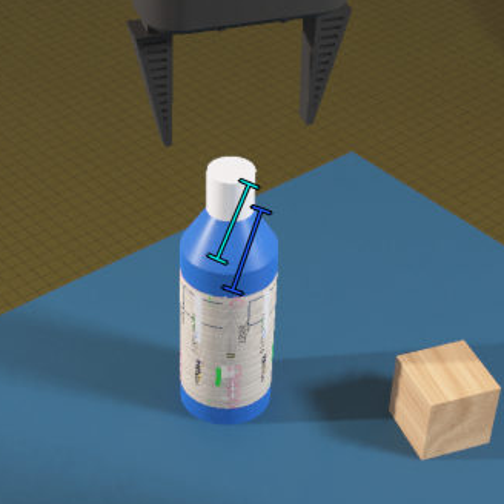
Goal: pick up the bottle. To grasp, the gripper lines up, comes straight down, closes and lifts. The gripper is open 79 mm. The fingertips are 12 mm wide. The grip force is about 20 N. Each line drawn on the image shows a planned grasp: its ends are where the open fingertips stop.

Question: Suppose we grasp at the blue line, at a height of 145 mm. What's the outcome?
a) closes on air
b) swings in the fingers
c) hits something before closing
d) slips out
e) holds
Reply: c
